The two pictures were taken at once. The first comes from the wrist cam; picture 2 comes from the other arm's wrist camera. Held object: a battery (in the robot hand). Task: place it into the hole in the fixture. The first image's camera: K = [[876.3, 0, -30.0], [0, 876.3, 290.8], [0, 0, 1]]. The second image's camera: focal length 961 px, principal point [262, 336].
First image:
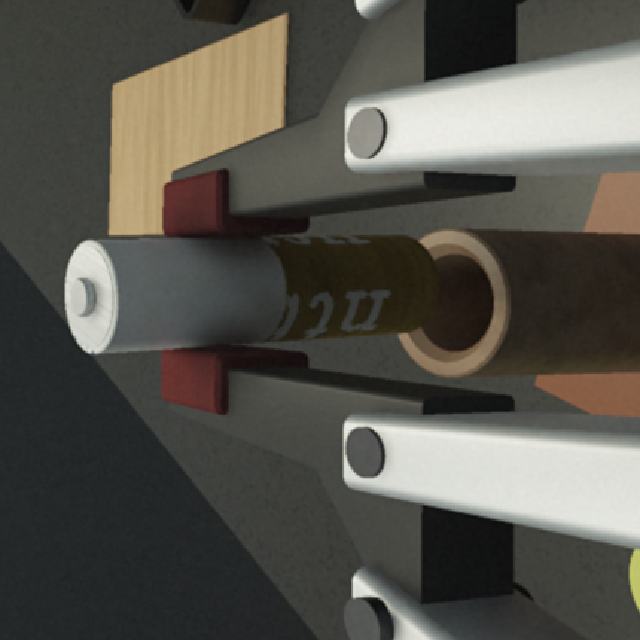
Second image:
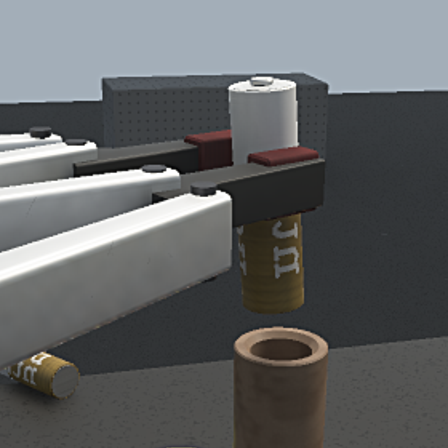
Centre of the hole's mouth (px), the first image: [444, 302]
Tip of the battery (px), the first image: [400, 284]
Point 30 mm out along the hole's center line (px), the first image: [274, 302]
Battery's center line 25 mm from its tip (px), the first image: [254, 290]
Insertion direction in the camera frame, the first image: [0.96, 0.01, 0.27]
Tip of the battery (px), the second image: [273, 303]
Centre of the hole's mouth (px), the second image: [281, 345]
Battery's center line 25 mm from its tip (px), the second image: [267, 199]
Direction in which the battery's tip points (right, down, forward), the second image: [0.05, 0.91, 0.40]
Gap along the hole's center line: 12.9 mm
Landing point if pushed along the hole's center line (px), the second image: [272, 354]
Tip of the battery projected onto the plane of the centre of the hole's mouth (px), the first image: [472, 284]
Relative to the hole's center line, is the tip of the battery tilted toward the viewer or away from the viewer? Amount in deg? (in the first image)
3.6° away
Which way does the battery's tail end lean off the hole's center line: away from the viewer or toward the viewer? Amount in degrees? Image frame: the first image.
3.6° toward
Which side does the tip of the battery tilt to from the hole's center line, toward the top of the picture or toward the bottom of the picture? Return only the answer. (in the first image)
Up
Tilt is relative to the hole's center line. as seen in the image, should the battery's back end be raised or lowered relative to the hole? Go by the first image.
it should be raised.
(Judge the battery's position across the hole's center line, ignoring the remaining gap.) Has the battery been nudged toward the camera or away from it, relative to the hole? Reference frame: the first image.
Toward it
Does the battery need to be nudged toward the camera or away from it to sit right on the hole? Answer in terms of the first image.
Away from it
